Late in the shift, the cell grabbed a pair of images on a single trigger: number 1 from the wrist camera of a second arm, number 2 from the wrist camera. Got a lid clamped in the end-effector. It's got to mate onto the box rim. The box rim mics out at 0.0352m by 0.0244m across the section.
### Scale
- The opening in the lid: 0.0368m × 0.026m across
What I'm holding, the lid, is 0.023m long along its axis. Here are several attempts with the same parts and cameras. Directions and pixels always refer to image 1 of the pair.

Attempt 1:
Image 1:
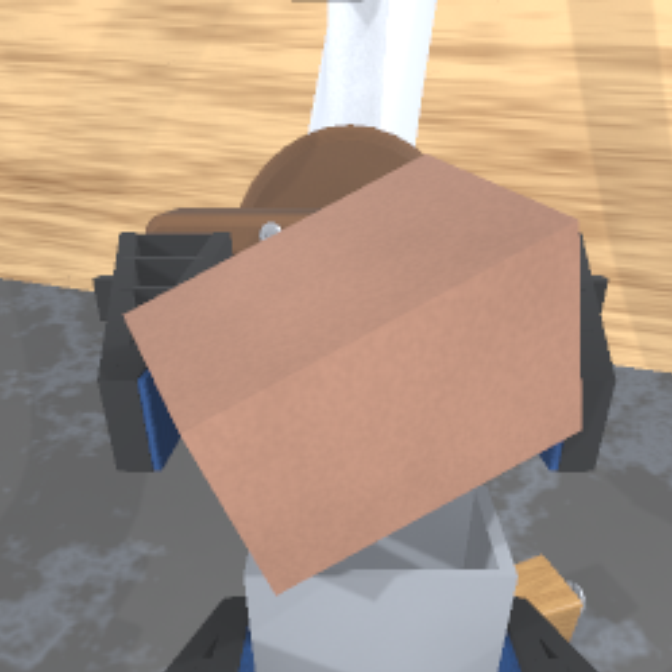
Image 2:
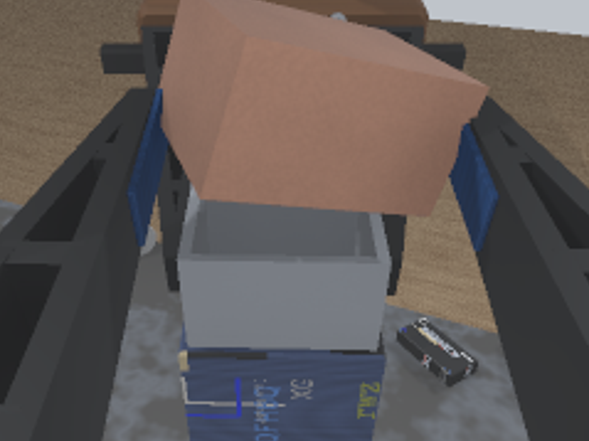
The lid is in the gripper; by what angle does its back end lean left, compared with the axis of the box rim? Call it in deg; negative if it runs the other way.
16

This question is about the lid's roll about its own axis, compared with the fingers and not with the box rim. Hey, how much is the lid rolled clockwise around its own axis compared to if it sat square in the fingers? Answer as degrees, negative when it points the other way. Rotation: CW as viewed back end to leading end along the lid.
-23
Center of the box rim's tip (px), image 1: (377, 526)

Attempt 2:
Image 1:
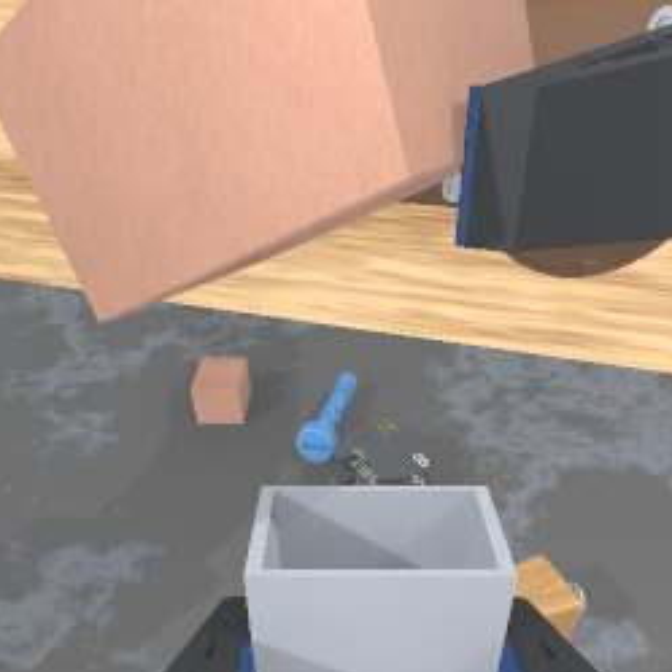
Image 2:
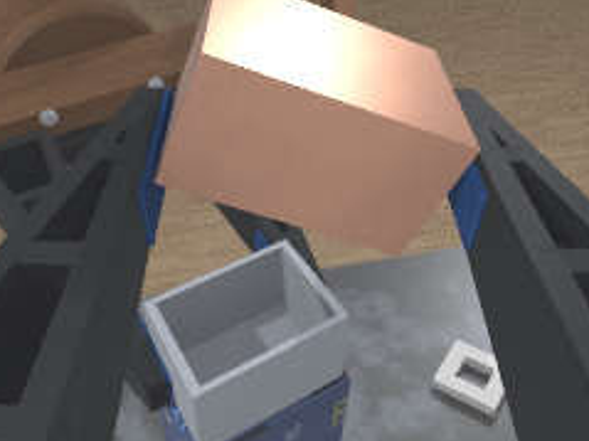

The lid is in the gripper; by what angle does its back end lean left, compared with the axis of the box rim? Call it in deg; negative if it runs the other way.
20

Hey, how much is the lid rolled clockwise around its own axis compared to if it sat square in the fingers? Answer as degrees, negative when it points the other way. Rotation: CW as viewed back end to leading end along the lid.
0
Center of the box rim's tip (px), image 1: (377, 526)

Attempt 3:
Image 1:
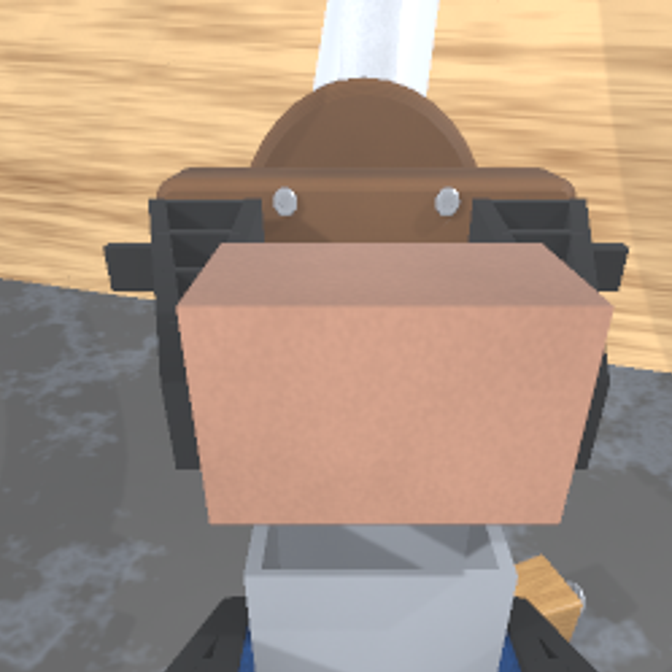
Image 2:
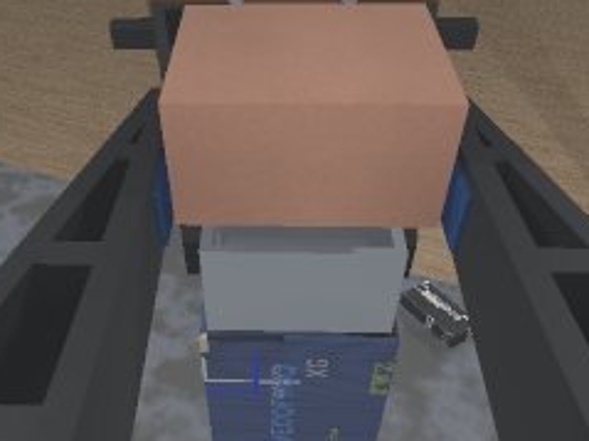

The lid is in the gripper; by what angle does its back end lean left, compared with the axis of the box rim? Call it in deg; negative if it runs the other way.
0

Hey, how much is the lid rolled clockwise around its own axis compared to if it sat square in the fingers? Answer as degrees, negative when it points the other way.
0
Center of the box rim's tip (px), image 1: (377, 526)
